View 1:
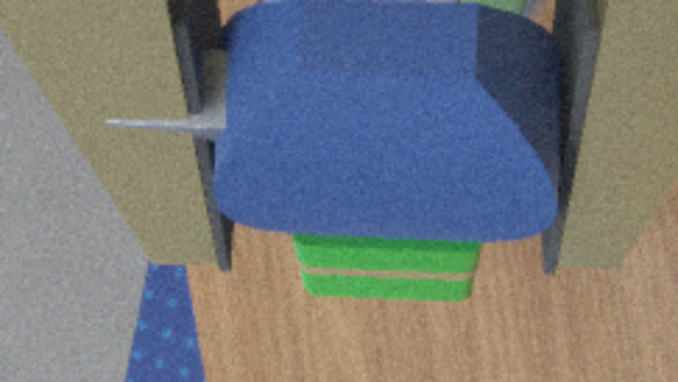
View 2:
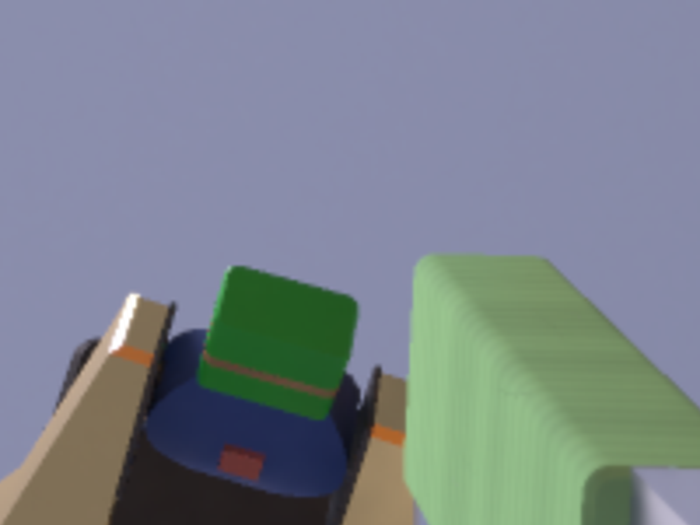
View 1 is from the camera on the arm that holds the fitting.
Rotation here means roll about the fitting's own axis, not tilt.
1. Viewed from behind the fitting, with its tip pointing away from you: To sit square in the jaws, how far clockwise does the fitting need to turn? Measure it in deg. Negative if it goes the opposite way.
-2

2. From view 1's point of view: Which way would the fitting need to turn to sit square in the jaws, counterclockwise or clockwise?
counterclockwise
